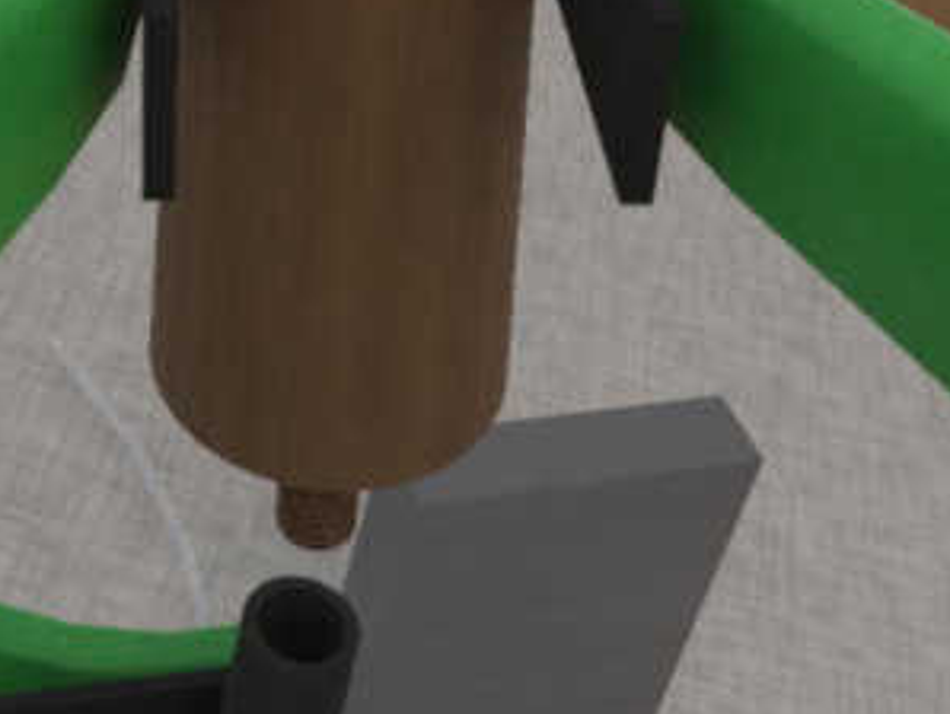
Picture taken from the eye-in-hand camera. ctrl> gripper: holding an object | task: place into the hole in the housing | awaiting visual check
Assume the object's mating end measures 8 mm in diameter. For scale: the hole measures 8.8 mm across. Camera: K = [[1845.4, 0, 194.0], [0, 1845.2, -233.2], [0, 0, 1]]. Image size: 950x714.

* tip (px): [316, 519]
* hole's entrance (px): [301, 624]
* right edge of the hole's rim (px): [344, 637]
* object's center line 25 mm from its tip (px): [329, 324]
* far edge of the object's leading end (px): [322, 488]
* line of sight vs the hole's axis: 42°
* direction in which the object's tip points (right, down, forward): [-0.02, 0.89, 0.46]
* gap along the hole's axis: 13 mm
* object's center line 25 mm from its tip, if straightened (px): [361, 315]
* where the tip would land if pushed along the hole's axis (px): [294, 619]
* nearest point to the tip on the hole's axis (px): [323, 524]
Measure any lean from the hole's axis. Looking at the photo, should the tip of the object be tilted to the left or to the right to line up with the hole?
To the left.
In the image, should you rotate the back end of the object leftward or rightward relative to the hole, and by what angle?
Rightward, 6°
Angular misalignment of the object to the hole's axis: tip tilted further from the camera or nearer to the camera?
further
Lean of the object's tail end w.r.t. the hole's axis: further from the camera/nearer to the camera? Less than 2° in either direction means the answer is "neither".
nearer
